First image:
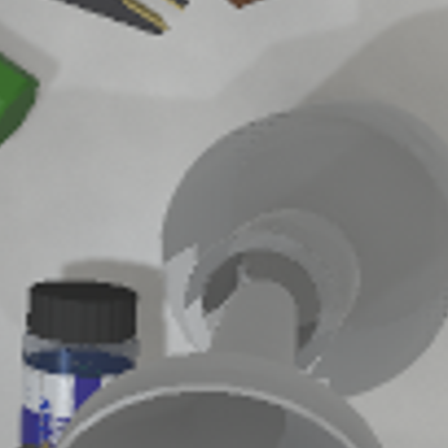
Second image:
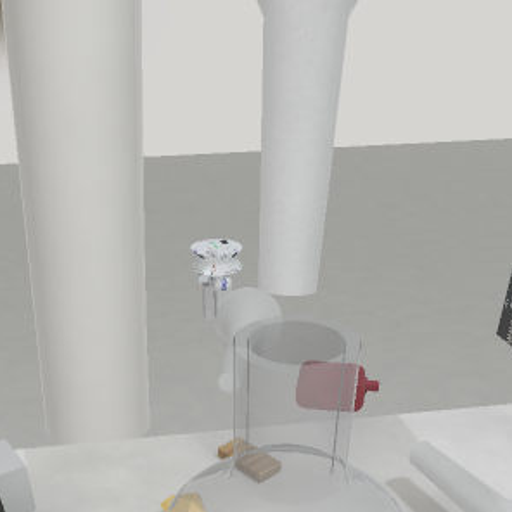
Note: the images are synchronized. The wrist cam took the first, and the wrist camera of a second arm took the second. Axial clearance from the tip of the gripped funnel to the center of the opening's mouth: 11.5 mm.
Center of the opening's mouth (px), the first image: (260, 307)
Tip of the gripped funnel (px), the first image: (260, 312)
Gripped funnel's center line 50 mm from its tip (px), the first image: (235, 432)
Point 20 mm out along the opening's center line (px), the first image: (237, 329)
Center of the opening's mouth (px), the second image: (296, 341)
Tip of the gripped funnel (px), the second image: (287, 289)
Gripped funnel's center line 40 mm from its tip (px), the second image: (302, 65)
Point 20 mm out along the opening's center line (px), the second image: (302, 249)
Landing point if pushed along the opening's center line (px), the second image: (284, 340)
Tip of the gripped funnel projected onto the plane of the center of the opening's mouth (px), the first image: (272, 299)
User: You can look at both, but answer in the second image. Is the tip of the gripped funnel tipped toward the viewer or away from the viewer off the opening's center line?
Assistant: Toward
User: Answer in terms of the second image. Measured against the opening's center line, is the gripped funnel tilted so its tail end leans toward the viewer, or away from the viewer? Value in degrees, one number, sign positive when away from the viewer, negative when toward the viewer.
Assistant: 10
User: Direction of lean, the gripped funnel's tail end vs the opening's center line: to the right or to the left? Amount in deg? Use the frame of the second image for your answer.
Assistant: Right, 1°
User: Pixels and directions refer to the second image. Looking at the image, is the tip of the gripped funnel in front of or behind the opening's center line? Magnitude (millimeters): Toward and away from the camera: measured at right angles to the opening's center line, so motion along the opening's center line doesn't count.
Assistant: Behind, 0.6 mm
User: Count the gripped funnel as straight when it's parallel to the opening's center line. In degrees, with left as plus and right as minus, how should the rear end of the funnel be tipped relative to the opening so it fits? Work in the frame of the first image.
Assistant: +7°
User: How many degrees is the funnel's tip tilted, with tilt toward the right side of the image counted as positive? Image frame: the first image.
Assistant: -7°
